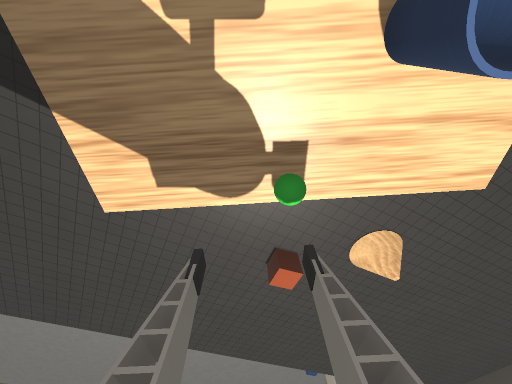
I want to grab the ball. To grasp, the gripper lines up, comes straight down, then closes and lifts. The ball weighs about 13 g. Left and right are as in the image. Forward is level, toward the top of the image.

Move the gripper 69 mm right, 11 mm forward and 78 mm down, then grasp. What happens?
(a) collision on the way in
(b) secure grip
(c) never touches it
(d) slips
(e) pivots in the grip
a

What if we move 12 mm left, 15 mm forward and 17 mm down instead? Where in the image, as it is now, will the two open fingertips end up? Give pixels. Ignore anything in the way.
[190, 226] and [284, 223]

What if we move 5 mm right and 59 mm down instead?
[221, 210] and [294, 208]

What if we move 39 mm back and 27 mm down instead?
[215, 265] and [291, 262]

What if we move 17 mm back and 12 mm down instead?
[210, 260] and [297, 257]
